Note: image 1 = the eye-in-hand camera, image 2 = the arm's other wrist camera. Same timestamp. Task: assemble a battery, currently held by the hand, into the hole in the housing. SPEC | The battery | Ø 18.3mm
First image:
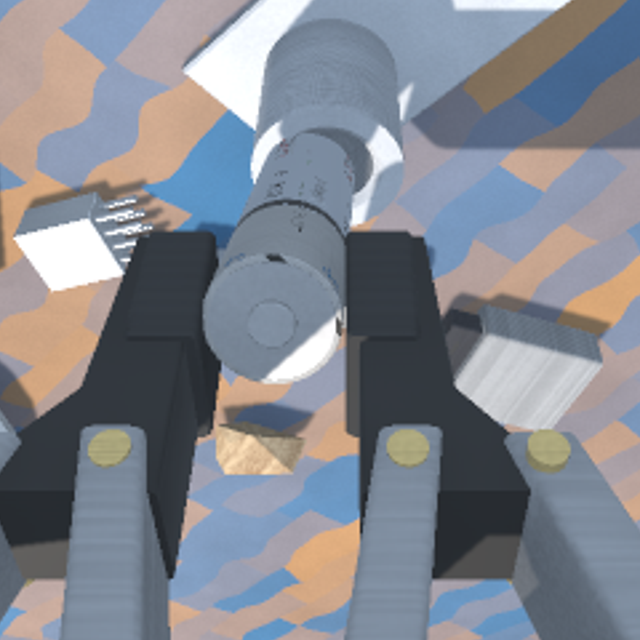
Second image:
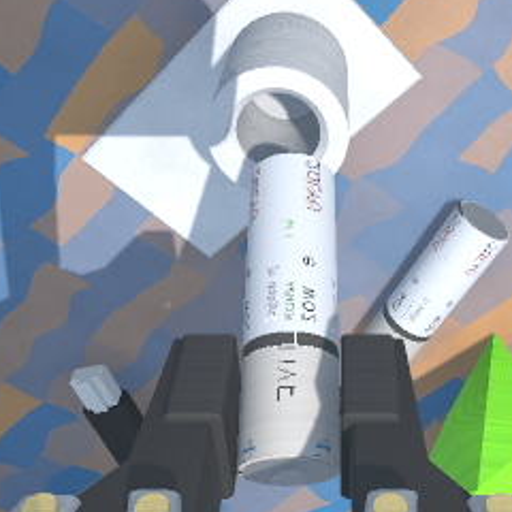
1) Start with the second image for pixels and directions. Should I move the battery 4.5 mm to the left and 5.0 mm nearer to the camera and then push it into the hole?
No. Tilt the battery's back end 5 deg to the left and 21 deg nearer to the camera, pivoting on its tip. Then make that move, and guide it straight in.
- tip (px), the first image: (308, 178)
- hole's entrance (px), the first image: (327, 171)
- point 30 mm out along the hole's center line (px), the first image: (324, 272)
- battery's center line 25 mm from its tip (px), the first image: (297, 219)
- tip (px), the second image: (292, 179)
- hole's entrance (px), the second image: (277, 136)
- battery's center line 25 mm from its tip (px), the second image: (291, 276)
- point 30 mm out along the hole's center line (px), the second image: (266, 206)
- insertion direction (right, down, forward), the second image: [0.00, -0.61, 0.79]
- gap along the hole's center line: 9.4 mm
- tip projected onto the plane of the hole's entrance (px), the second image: (294, 158)
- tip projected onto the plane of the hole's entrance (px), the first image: (309, 149)
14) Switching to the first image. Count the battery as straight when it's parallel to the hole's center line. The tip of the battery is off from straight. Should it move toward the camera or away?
toward
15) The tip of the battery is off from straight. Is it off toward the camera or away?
away
